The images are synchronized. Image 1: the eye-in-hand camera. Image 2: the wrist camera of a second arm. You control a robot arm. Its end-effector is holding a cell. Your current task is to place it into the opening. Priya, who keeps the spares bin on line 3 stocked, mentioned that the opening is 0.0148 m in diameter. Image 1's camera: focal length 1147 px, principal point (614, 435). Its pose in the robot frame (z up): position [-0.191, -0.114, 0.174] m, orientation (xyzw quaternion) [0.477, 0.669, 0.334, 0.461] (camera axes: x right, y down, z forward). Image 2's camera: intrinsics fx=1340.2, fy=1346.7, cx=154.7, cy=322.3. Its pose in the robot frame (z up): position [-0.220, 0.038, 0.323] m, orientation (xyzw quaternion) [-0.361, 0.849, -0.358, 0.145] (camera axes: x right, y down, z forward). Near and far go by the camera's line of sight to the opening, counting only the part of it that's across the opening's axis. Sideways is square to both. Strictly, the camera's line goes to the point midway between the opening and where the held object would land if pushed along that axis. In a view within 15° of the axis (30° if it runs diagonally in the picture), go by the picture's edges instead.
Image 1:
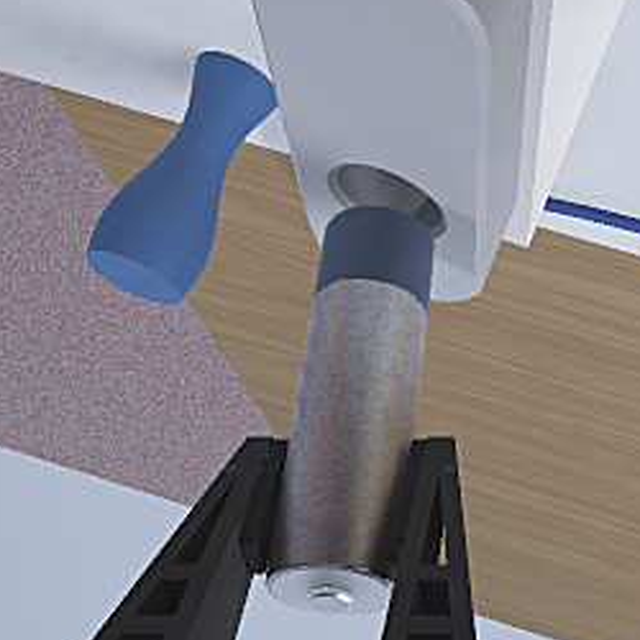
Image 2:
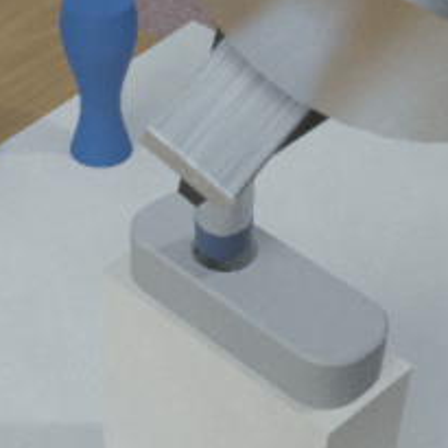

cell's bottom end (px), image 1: (380, 240)
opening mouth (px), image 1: (386, 203)
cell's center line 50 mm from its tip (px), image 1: (331, 593)
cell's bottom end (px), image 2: (223, 235)
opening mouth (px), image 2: (224, 249)
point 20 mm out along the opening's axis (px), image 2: (228, 186)
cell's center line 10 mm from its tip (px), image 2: (223, 214)
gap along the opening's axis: 0.0058 m
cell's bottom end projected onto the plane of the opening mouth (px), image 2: (222, 252)
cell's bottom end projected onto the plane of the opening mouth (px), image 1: (396, 204)

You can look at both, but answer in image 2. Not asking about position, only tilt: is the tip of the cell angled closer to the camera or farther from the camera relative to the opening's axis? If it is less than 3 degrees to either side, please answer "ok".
farther

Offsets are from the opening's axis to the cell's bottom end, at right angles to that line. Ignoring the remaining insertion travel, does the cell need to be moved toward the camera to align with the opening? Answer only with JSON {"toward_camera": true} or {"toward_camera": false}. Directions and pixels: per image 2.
{"toward_camera": false}

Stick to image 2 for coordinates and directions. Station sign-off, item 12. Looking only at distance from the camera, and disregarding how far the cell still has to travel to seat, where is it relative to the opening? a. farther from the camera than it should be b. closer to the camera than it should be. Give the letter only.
b

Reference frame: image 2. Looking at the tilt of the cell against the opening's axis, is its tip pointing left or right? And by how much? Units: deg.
right, 2 degrees
